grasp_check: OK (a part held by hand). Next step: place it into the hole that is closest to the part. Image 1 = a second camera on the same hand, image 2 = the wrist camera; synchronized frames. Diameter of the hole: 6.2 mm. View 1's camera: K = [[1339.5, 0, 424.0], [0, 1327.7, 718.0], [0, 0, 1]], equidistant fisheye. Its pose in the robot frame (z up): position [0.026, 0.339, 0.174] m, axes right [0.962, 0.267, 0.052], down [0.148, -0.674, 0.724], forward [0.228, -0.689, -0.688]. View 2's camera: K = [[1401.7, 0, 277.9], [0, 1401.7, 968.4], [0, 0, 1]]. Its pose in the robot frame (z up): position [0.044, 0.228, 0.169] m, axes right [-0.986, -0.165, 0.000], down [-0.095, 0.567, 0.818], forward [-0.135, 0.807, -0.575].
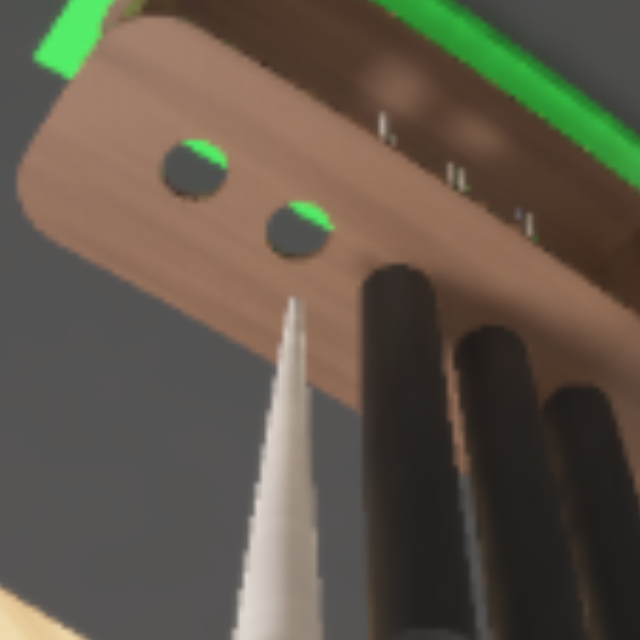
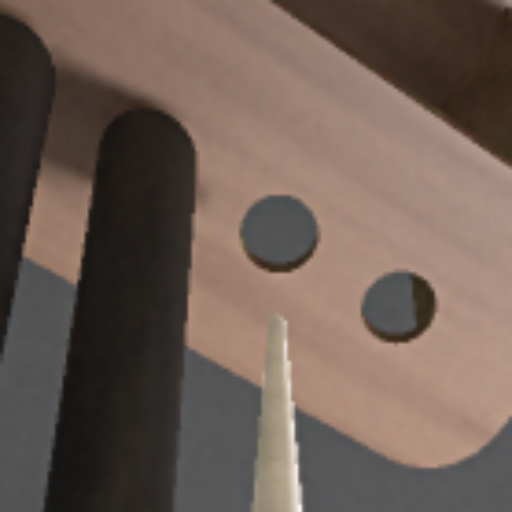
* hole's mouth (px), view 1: x=297, y=232
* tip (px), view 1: x=295, y=302
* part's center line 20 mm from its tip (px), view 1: x=288, y=425
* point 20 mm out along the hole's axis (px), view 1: x=291, y=335
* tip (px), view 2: x=276, y=320
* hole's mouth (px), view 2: x=279, y=234
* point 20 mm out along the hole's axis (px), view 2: x=279, y=381
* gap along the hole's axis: 13.2 mm
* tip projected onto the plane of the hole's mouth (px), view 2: x=276, y=228
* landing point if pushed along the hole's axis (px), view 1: x=299, y=237
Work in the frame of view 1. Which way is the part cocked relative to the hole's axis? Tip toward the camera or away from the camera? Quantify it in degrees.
1° away
